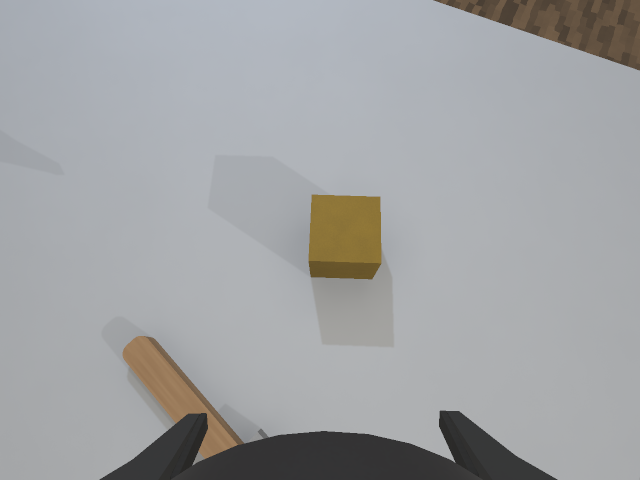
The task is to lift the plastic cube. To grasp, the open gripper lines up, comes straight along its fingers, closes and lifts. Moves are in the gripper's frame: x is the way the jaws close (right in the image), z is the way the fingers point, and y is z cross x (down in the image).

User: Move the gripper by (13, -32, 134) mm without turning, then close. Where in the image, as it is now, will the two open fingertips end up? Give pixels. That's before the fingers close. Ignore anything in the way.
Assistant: (285, 237) and (396, 236)

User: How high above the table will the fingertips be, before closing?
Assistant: 24 mm

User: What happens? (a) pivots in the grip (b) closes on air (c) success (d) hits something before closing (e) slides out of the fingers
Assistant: c
